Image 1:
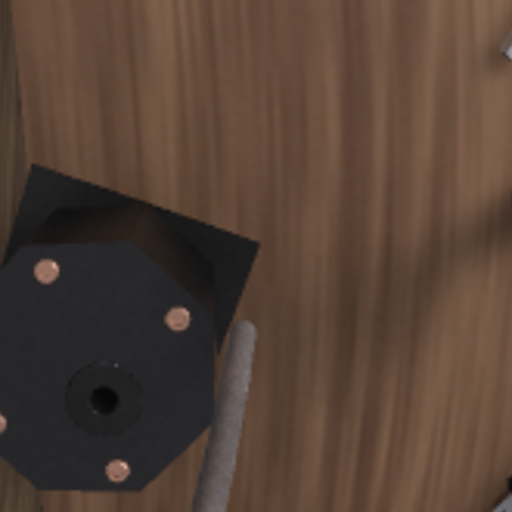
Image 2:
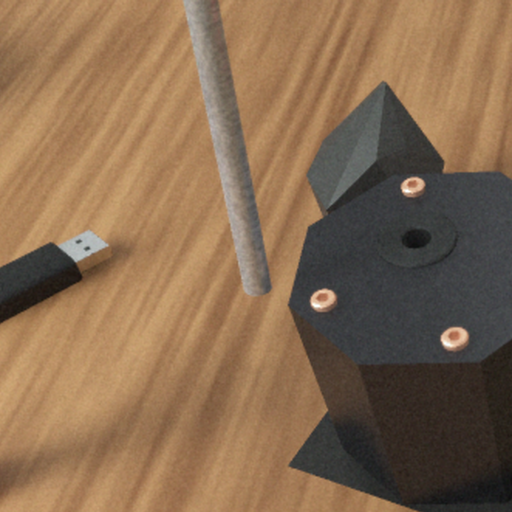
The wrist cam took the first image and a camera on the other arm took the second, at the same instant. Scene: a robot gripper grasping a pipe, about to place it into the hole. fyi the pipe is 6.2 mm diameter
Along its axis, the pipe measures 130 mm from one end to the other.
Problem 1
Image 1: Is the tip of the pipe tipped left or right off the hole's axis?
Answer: right
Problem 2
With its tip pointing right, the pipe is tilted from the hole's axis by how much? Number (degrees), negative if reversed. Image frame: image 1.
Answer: 4
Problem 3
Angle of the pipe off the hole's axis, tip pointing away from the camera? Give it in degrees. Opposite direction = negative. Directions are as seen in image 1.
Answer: -10
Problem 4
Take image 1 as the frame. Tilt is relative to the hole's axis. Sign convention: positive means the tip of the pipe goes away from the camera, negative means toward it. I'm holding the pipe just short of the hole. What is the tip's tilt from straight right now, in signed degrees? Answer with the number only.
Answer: -10
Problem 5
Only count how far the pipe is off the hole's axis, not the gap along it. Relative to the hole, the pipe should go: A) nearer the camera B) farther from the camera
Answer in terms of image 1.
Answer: B
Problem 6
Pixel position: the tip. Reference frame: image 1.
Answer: [243, 332]
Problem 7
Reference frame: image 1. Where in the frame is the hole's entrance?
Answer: [103, 401]
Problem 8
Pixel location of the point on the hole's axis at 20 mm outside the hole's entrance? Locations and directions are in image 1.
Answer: [92, 431]
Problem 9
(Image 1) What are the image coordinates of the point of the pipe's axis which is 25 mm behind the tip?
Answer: [234, 384]
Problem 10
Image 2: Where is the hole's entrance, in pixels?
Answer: [416, 237]
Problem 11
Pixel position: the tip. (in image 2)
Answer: [258, 288]
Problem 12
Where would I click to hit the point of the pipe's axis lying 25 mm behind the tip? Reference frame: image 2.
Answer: [238, 189]
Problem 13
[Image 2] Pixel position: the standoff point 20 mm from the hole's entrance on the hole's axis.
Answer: [400, 167]
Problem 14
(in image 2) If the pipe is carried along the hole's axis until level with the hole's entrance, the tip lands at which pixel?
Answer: [258, 290]
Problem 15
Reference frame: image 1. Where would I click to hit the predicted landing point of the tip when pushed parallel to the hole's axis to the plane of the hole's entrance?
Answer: [243, 331]
